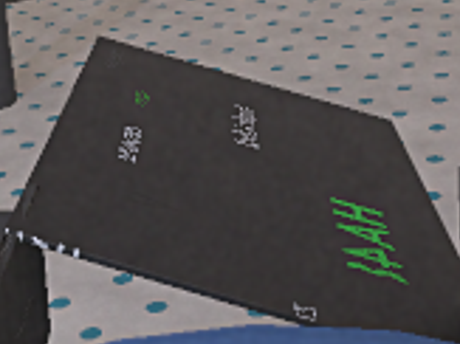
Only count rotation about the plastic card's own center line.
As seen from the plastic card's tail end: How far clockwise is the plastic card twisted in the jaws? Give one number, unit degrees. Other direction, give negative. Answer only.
19
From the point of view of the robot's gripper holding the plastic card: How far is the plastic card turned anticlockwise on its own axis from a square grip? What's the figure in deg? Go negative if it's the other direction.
-19
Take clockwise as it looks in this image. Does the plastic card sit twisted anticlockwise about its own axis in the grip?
no
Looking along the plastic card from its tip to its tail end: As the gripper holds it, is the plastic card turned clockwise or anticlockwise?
anticlockwise
